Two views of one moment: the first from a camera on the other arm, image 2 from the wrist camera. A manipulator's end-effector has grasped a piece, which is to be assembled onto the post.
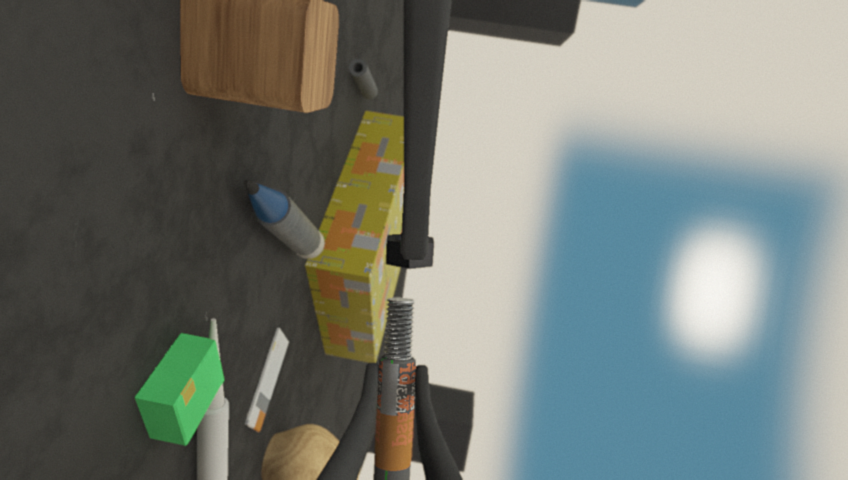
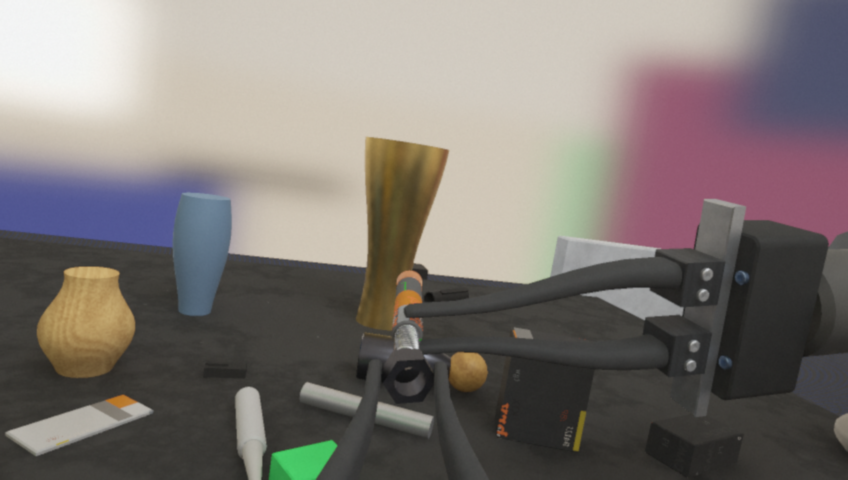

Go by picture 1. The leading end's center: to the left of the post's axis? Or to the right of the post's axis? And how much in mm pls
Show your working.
Leading end at (409, 262), post at (400, 299)
Gap along the axis ≈ 10.2 mm
Pushed straight on, it lands at (407, 299)
Its miss has a component of 6.5 px to the right
Scale that way ≈ 3.64 px/mm
Offset = 6.5 / 3.64 = 1.8 mm
=> Right, 1.8 mm
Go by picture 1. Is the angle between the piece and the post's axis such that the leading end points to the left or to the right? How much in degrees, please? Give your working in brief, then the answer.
Leading end at (409, 262)
10 mm back along its center line: (411, 226)
If it were straight, that would be at (411, 226)
The difference has a component of 0.1 px to the right
At about 3.67 px/mm, that's 0.1 / 3.67 = 0.0 mm
Its back end leans asin(0.0 / 10) = 0° that way
=> 0°
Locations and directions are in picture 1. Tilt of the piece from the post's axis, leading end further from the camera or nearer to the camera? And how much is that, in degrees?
Further, 11°
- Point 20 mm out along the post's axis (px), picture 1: (404, 226)
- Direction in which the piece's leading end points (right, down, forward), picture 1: [-0.06, 0.98, 0.20]
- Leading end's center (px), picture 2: (405, 369)
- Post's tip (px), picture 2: (406, 358)
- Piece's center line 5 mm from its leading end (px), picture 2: (408, 378)
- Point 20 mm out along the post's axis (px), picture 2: (404, 393)
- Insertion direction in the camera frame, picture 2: [-0.01, -0.25, 0.97]
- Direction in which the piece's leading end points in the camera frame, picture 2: [-0.21, -0.25, 0.95]
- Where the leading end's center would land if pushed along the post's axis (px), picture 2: (406, 352)
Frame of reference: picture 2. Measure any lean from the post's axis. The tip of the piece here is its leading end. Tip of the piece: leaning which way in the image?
Left
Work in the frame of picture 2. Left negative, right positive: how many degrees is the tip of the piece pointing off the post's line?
-11°
